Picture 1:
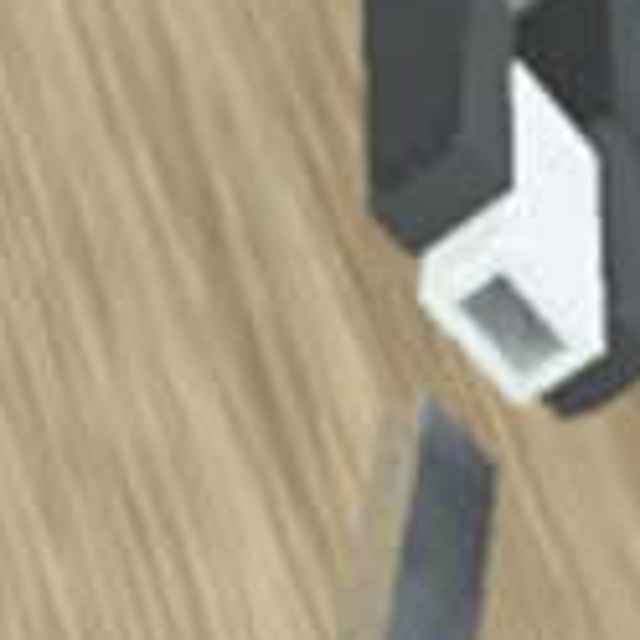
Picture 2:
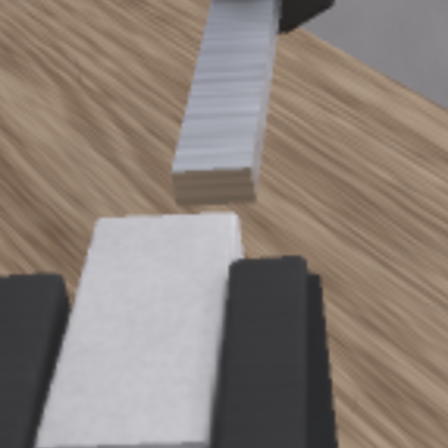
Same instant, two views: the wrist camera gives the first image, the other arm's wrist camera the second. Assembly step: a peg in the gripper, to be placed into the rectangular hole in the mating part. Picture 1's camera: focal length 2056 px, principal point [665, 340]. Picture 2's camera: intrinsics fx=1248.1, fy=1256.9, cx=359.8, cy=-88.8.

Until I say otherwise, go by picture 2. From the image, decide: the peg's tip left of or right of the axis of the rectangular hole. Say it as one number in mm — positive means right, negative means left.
3.1

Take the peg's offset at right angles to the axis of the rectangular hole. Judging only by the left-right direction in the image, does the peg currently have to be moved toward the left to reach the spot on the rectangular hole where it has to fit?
Yes

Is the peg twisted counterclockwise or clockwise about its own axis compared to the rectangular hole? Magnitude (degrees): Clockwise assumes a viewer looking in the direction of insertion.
clockwise, 1°

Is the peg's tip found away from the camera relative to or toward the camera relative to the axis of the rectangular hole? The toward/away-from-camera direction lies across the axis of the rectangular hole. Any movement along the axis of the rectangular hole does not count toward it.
away

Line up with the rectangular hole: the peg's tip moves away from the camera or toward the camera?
toward

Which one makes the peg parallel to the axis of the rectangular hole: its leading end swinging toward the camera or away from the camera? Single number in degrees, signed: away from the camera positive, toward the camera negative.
3

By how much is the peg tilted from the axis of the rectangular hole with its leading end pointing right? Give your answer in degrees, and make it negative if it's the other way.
-1
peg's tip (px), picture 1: [440, 443]
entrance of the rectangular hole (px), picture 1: [512, 325]
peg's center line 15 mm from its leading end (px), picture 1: [422, 555]
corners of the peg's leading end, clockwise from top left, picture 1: [380, 419], [428, 389], [499, 466], [452, 495]
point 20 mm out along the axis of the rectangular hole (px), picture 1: [507, 447]
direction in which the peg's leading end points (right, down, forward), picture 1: [-0.01, -0.51, 0.86]
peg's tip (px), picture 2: [213, 187]
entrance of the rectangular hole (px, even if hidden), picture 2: [173, 250]
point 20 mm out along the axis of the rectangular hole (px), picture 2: [196, 126]
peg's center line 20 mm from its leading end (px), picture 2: [231, 90]
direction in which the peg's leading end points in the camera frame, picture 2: [-0.01, 0.42, -0.91]
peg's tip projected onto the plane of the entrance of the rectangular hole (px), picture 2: [196, 291]
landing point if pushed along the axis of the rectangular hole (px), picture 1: [449, 346]
